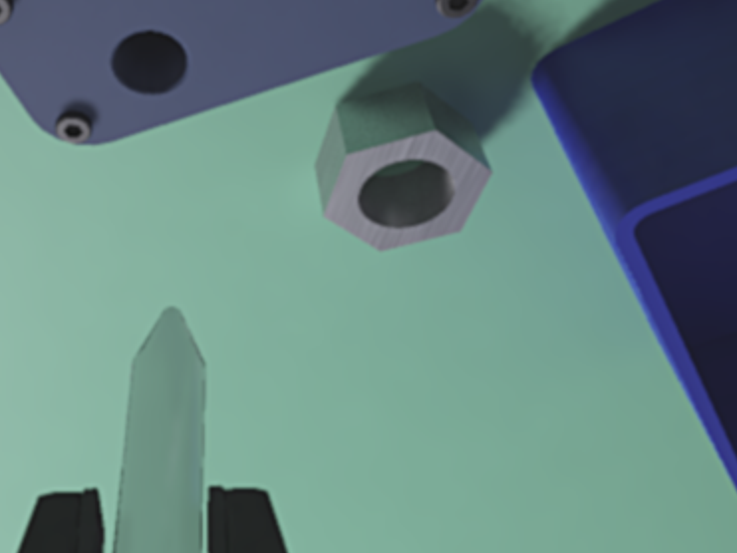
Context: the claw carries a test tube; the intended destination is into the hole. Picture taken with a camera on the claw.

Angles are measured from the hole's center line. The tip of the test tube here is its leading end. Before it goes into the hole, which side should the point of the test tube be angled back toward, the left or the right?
It should be angled back toward the left.

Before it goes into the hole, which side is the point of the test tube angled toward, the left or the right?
It's angled toward the right.

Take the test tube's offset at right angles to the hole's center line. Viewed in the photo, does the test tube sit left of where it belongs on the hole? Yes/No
No

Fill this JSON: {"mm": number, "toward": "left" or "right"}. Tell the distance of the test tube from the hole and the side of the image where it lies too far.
{"mm": 4.0, "toward": "right"}

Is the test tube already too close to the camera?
No

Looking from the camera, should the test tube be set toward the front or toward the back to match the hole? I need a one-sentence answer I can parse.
It should be set toward the front.

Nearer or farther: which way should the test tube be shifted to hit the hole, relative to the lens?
Nearer
